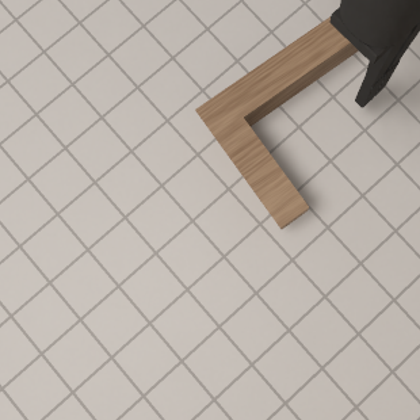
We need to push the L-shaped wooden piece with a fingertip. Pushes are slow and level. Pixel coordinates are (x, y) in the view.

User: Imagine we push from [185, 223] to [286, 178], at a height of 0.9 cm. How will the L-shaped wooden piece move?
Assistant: It slides, and turns counterclockwise by about 20° (seen from above).
